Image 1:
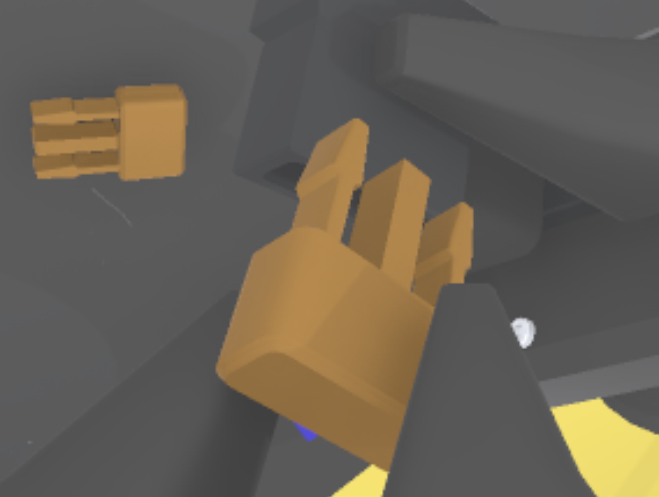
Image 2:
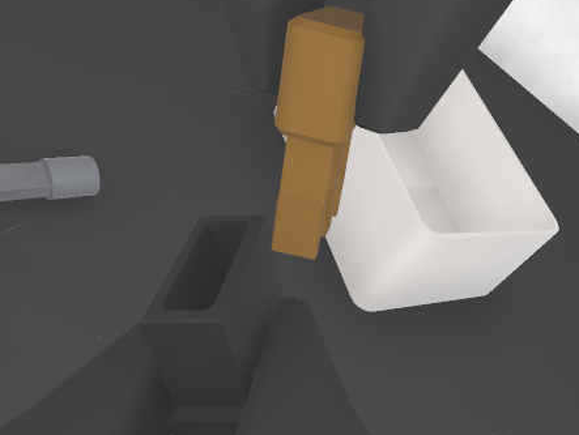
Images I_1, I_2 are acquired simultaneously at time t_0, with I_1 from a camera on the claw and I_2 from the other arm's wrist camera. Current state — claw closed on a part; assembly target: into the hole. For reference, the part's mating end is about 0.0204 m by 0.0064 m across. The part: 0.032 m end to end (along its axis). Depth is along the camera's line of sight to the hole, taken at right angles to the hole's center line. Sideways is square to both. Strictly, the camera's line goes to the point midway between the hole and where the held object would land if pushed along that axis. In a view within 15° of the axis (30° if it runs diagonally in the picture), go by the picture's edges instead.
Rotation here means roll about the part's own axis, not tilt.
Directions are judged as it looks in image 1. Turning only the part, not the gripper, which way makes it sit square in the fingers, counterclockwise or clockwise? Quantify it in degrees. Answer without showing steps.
clockwise, 32°

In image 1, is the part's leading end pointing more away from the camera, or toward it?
away

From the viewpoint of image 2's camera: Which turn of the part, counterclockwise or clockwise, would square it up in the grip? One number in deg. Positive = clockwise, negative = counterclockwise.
32
